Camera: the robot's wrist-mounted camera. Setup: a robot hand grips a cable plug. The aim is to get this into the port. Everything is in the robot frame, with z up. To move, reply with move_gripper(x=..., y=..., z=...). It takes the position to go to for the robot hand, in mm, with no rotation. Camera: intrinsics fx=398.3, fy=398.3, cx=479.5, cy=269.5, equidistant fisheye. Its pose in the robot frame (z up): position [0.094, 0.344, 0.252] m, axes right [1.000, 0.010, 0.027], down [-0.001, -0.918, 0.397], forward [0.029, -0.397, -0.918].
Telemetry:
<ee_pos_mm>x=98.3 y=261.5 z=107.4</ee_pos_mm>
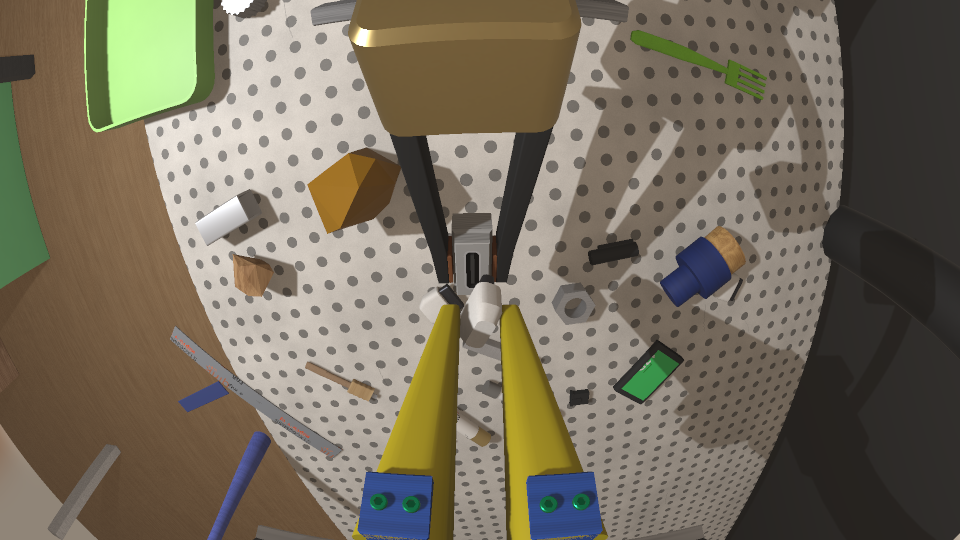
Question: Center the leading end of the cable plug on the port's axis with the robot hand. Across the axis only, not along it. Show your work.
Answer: Now at x=98.3 y=261.5 z=107.4
Move by x=-3.3 y=3.7 z=1.1
x: 98.3 - 3.3 = 95.0
y: 261.5 + 3.7 = 265.2
z: 107.4 + 1.1 = 108.5
Answer: move_gripper(x=95.0, y=265.2, z=108.5)
